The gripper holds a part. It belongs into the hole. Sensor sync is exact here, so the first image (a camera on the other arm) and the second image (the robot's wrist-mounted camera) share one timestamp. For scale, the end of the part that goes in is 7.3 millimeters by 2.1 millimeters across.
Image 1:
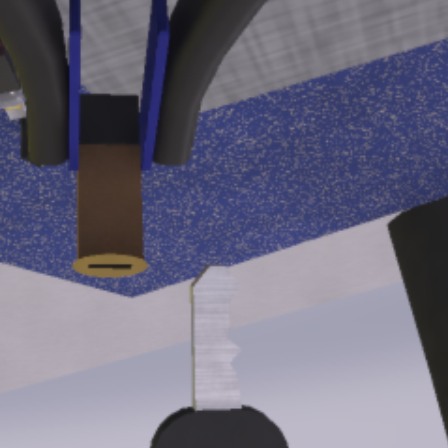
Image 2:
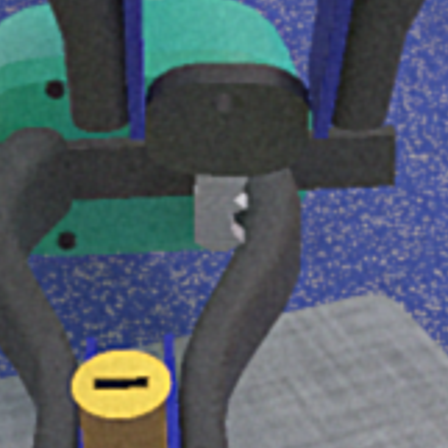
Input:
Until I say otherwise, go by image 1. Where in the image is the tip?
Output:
(215, 265)
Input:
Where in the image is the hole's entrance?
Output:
(110, 266)
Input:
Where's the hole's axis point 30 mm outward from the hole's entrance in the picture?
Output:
(112, 445)
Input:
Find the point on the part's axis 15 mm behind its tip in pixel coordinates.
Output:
(217, 366)
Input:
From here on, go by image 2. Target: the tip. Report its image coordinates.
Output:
(218, 245)
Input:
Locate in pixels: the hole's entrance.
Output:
(121, 383)
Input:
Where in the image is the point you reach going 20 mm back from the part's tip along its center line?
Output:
(223, 171)
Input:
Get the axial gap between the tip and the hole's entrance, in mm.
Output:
6.6 mm
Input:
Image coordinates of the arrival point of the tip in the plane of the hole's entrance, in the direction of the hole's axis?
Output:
(219, 281)
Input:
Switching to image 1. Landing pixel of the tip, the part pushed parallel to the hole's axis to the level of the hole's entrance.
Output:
(212, 223)
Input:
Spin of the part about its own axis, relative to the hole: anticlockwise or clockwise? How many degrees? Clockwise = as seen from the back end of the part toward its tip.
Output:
clockwise, 2°
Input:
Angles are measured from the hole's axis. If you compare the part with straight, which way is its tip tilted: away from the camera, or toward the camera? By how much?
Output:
Toward the camera, 24 degrees
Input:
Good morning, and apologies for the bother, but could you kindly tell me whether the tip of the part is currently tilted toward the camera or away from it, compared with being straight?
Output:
Toward
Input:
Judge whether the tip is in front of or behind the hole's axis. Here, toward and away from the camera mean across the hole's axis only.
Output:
in front
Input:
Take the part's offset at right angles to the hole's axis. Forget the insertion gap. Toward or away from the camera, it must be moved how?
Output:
Away from the camera
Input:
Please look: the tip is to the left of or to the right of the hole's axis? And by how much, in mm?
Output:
right, 16.9 mm
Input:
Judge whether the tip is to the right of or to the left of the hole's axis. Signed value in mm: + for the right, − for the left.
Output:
16.9
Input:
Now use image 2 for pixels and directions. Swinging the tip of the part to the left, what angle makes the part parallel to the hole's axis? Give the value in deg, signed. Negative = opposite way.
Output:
-1
